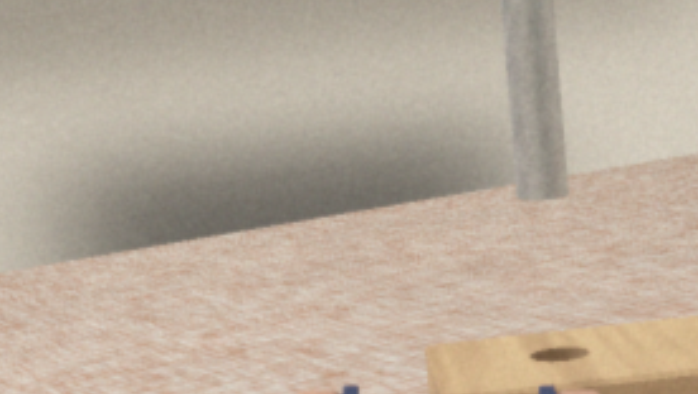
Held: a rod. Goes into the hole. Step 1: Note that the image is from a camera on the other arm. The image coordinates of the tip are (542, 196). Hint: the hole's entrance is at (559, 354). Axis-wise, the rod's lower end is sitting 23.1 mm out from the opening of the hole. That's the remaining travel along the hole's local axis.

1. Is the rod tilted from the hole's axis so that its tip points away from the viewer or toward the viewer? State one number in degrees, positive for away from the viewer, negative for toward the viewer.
1
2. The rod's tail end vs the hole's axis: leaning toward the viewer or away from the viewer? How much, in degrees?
Toward, 1°
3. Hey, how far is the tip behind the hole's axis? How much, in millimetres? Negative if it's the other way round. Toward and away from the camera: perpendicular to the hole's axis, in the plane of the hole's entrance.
0.2
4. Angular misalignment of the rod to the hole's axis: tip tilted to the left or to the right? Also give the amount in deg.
Left, 1°
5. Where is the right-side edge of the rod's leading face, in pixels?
(568, 194)
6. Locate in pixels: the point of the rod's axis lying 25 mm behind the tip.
(528, 23)
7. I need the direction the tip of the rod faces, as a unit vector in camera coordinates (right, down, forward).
[0.08, 0.99, 0.07]
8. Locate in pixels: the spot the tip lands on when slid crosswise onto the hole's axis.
(545, 196)
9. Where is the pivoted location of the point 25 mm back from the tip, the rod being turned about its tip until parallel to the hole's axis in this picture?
(526, 23)
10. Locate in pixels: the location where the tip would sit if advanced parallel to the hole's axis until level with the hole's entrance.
(557, 354)
